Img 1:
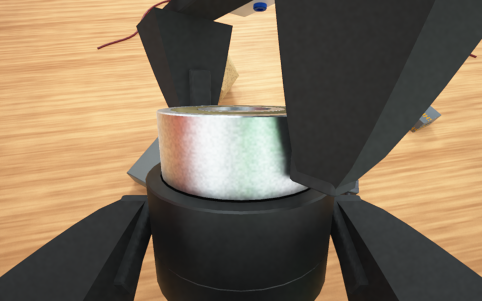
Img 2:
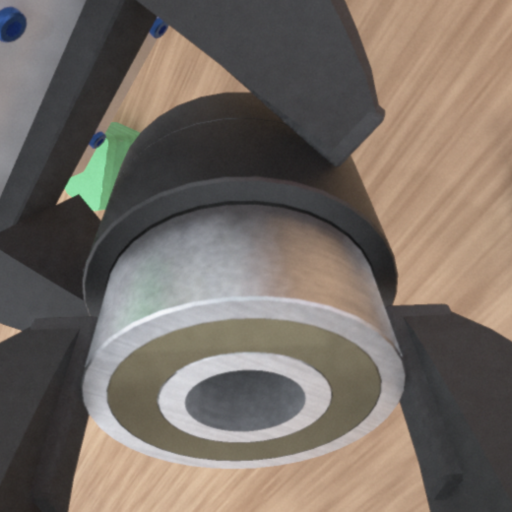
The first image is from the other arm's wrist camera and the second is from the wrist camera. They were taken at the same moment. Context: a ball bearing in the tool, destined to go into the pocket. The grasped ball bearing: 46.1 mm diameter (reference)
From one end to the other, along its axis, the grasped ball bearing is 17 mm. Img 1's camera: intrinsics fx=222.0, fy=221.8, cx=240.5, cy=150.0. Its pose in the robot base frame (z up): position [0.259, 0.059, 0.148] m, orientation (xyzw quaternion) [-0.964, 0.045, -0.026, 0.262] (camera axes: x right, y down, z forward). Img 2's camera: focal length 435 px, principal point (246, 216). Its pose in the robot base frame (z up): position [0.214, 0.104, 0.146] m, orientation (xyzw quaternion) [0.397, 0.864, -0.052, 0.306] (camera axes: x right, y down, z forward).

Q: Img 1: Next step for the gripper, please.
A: It's lined up and straight, so guide it straight in.
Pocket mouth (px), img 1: (241, 166)
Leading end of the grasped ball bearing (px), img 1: (241, 165)
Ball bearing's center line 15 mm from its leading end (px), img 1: (241, 116)
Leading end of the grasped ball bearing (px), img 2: (241, 308)
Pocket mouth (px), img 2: (242, 307)
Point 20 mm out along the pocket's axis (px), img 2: (245, 419)
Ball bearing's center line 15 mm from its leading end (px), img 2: (244, 388)
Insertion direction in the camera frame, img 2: [-0.03, -0.63, 0.78]
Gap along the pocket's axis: 0.3 mm
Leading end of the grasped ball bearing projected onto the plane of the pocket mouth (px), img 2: (241, 307)
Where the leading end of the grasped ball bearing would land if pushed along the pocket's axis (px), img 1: (241, 166)
